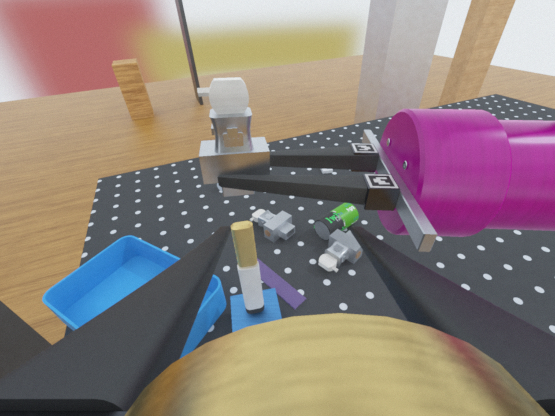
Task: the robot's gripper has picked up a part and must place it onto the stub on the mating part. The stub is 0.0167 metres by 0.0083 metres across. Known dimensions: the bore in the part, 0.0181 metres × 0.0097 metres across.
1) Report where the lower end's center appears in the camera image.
(238, 190)
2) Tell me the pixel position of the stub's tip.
(241, 223)
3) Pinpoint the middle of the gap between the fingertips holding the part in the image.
(223, 169)
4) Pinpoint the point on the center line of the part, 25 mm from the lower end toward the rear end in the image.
(235, 157)
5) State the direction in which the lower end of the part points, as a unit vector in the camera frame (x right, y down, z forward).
[0.00, 0.81, 0.58]
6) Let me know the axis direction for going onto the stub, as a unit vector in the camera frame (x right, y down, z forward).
[0.04, 0.79, 0.62]
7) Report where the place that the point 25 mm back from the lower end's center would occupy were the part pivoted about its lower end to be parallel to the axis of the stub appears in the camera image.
(233, 158)
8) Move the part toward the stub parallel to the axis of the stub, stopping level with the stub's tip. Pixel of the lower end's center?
(243, 221)
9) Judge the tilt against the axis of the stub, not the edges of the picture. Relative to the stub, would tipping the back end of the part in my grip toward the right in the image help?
No
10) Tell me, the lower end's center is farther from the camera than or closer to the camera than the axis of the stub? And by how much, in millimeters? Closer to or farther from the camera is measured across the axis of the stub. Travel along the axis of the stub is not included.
1.3 mm farther
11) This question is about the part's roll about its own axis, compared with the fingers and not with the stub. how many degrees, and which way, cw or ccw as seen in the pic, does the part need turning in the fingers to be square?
13° cw
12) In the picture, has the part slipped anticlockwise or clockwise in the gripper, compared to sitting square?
anticlockwise
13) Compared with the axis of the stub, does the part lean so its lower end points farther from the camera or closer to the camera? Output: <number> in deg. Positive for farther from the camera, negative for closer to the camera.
-2
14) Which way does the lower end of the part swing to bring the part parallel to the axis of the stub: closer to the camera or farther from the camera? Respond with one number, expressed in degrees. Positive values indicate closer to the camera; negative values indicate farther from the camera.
-2
